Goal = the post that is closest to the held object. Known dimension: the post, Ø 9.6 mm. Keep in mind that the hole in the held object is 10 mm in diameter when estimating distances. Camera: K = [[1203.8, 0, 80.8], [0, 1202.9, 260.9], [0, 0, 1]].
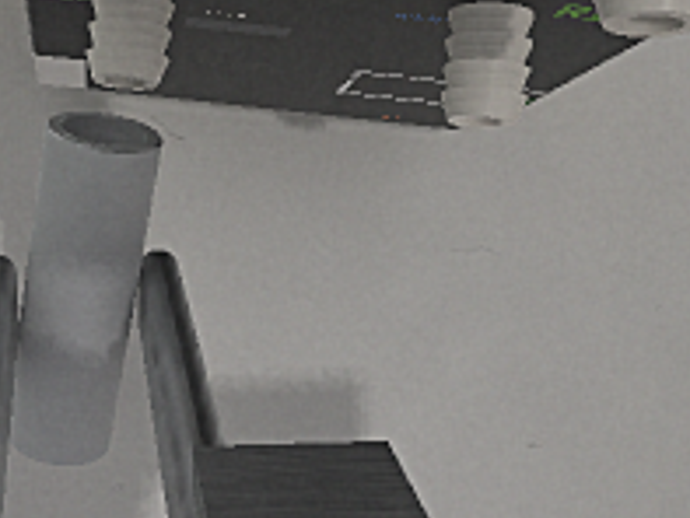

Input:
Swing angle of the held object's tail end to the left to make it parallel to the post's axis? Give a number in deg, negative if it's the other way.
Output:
-2

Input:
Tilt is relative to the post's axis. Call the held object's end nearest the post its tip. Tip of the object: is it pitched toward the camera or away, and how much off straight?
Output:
Toward, 29°

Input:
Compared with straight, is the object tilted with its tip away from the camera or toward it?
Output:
It's tilted with its tip toward the camera.

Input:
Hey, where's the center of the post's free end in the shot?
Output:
x=124, y=82

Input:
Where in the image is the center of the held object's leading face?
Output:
x=104, y=130

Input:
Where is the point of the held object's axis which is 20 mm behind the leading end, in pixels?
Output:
x=80, y=287

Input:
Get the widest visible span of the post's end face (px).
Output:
65

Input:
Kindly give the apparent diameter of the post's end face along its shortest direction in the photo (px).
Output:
15

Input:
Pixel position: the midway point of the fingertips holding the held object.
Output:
x=78, y=295

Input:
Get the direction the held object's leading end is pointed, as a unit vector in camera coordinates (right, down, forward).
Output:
[0.13, -0.90, -0.41]

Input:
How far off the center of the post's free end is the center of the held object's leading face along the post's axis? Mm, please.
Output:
5.9 mm

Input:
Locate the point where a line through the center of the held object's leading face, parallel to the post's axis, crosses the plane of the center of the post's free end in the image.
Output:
x=110, y=79
